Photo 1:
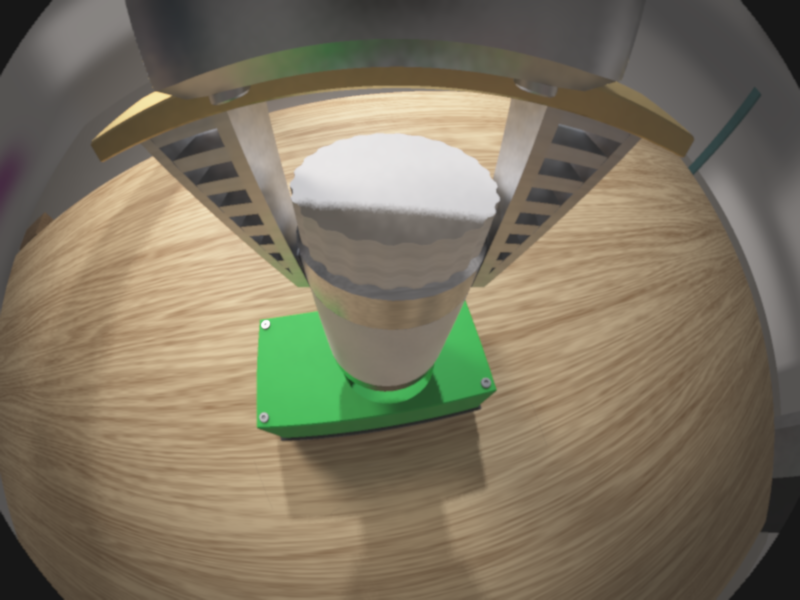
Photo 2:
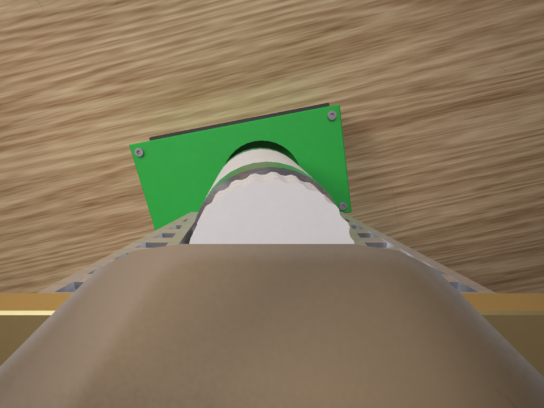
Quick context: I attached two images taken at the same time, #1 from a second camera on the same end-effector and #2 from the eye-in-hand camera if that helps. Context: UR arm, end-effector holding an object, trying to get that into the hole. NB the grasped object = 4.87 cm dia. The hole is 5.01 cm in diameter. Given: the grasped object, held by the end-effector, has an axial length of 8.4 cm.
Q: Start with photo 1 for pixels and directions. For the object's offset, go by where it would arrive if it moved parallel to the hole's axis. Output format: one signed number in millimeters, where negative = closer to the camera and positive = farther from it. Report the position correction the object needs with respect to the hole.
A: 1.3

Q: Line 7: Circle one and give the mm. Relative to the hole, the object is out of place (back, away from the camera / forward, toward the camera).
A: Forward, toward the camera, 1.3 mm

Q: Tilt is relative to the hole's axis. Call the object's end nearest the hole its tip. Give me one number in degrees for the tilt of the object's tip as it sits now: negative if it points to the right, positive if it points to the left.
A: +3°
